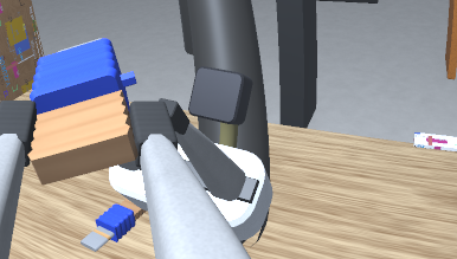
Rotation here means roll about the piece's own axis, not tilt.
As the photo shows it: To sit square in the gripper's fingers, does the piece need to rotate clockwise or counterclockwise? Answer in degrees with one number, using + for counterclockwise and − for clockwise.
-18
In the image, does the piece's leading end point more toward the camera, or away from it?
Away
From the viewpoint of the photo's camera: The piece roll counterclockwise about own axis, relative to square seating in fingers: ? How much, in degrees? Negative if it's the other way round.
18
